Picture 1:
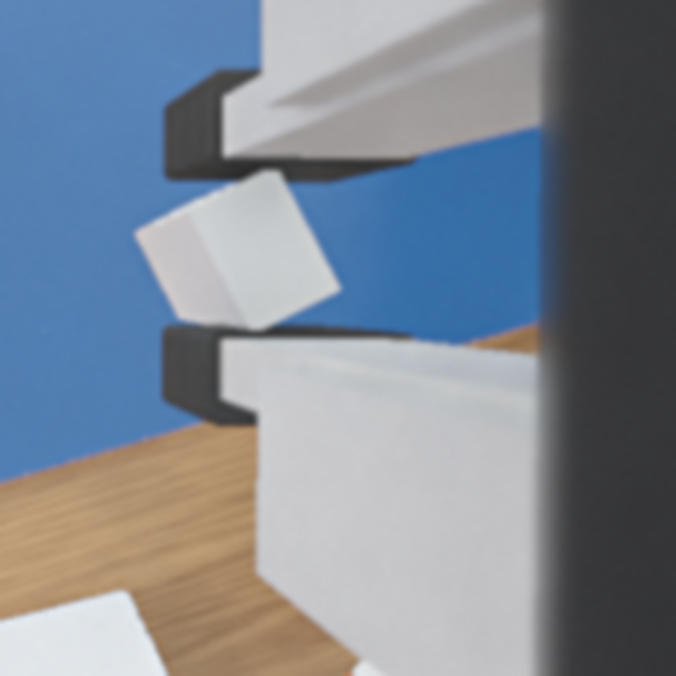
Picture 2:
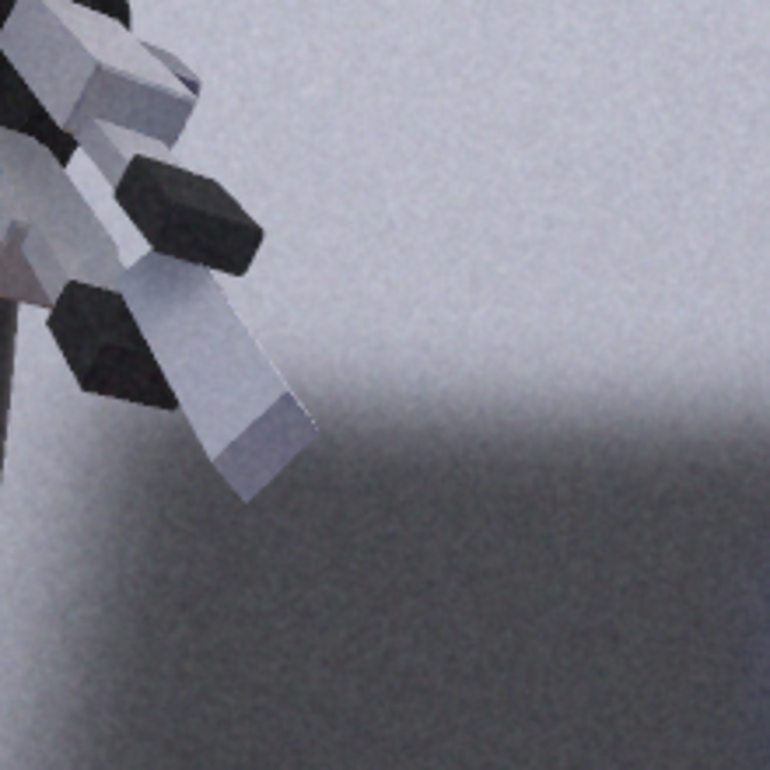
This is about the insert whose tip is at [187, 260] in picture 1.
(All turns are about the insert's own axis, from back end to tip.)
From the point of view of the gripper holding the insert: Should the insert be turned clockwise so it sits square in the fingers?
Yes

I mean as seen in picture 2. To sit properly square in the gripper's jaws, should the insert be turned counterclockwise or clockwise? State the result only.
Counterclockwise
